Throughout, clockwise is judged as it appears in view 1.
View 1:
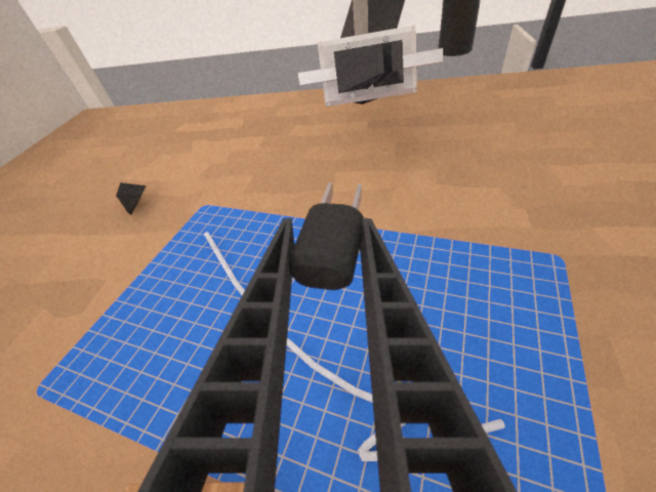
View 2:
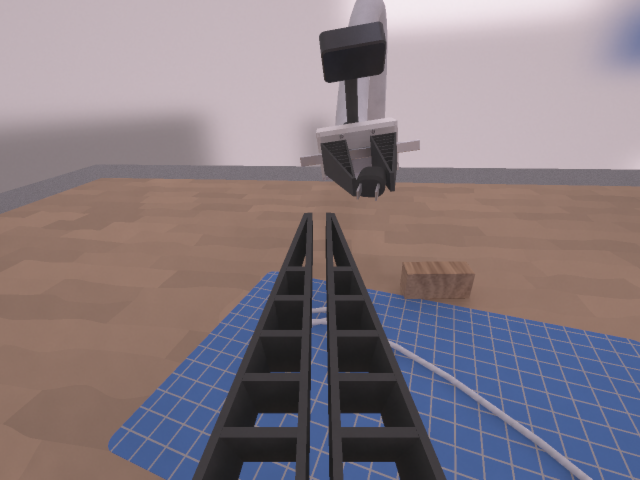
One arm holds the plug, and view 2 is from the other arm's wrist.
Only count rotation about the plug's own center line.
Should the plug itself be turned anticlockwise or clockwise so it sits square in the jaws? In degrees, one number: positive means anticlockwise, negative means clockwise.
-6

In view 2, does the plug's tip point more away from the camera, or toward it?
toward
